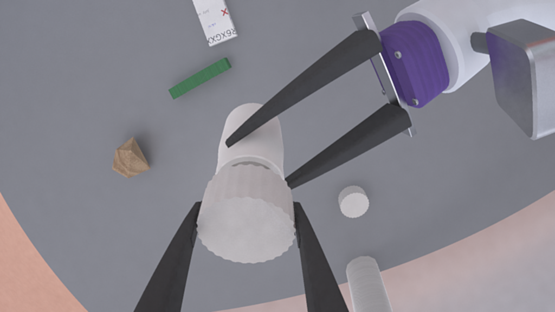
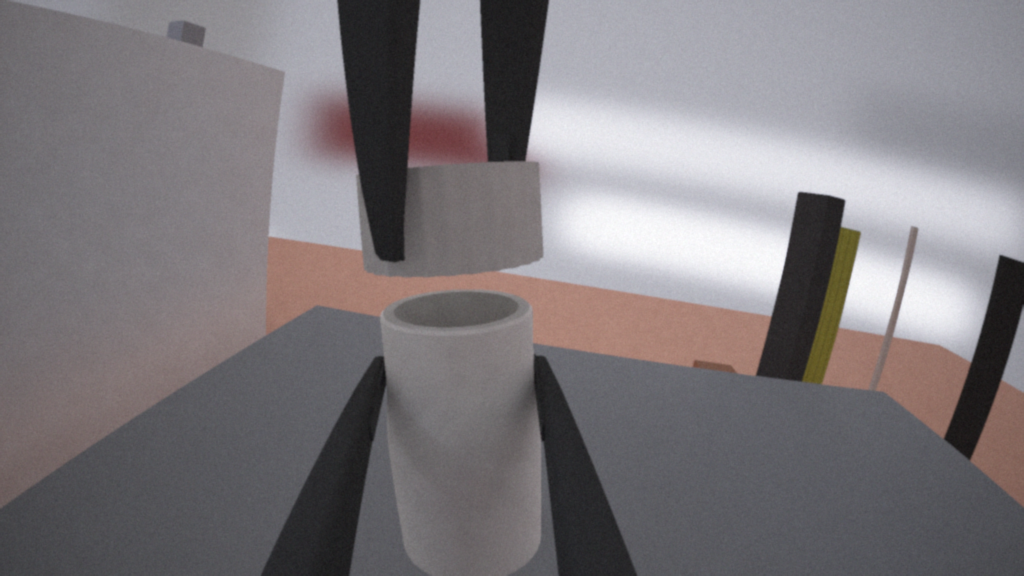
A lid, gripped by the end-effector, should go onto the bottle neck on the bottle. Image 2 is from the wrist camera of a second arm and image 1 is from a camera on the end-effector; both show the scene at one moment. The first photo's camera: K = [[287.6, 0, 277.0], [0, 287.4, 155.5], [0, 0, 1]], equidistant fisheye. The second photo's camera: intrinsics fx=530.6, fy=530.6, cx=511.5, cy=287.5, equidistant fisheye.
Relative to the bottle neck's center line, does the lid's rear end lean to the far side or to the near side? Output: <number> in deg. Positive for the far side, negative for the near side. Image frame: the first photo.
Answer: 3

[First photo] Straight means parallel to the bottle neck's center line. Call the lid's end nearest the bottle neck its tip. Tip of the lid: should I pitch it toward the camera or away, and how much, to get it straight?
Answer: Away, 3°

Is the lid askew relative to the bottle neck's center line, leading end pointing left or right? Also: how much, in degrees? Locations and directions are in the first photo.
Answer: Right, 1°
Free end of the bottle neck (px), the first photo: (249, 186)
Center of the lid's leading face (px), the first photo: (248, 200)
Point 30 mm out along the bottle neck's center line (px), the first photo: (247, 222)
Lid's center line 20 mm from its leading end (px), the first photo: (246, 228)
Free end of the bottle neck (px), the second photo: (456, 307)
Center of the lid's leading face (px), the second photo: (453, 260)
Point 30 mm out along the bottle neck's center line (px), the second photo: (450, 194)
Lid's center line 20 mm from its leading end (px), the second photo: (448, 183)
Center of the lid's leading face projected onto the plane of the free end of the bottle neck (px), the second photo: (456, 307)
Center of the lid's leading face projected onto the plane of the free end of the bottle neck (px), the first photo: (249, 186)
